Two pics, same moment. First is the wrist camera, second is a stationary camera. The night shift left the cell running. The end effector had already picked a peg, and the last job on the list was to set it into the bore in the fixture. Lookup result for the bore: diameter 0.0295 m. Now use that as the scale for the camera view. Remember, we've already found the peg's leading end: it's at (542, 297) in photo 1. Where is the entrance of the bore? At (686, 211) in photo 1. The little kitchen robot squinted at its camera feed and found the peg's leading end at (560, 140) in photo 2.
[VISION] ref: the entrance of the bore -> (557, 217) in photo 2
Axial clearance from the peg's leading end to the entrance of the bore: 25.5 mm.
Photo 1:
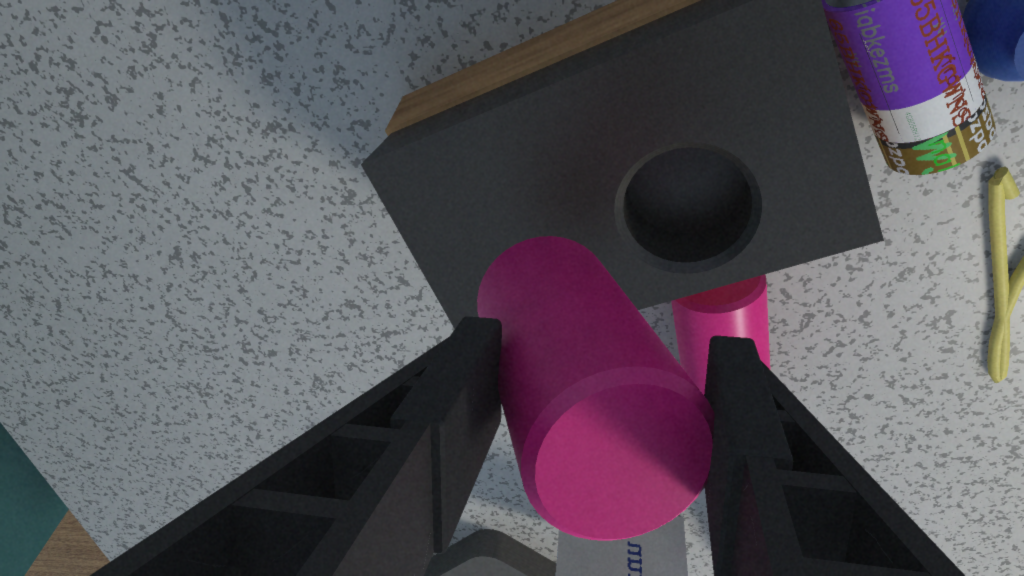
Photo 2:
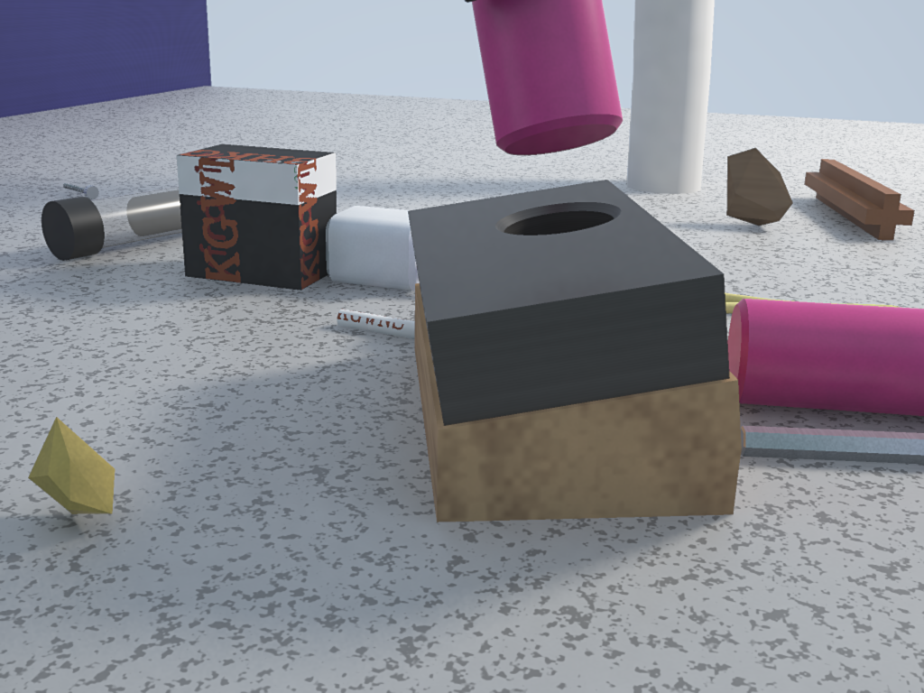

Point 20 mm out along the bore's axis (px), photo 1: (688, 251)
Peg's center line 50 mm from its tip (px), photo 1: (603, 420)
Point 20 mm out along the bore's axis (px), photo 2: (549, 142)
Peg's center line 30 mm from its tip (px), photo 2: (538, 11)
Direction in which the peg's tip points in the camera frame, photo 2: [0.17, 0.99, -0.02]
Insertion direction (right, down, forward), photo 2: [0.14, 0.93, 0.34]
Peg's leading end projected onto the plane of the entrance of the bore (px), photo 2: (571, 248)
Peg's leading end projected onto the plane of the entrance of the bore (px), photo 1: (558, 244)
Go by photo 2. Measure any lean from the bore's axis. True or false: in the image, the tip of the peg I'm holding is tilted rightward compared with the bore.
True
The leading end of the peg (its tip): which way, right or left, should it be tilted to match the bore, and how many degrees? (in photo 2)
Left, 4°
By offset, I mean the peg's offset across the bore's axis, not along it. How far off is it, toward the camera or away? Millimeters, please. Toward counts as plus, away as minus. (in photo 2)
+32 mm
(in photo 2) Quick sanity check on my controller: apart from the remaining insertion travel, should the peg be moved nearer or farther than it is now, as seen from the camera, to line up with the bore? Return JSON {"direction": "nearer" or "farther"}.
{"direction": "farther"}
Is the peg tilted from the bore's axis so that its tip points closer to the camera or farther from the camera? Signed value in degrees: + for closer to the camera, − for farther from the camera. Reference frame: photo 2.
+21
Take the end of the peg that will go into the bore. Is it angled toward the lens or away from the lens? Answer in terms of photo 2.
Toward the lens
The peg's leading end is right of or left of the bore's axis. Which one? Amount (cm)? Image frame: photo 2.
Right, 0.3 cm
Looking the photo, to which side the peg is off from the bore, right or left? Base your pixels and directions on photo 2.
Right
